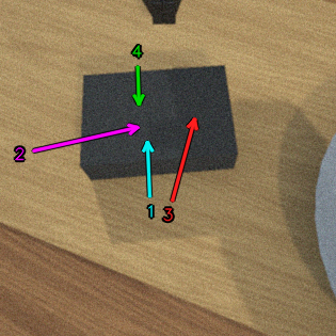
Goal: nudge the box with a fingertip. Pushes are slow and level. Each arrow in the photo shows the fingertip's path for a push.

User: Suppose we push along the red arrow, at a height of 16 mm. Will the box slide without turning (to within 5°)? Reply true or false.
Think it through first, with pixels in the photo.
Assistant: The push goes from (172, 200) to (194, 119).
In the photo, it goes mostly up.
The center of mass is at (158, 122).
The push's line passes right of the center of mass.
Pushing up, right of the center of mass, turns it counterclockwise.
Answer: false
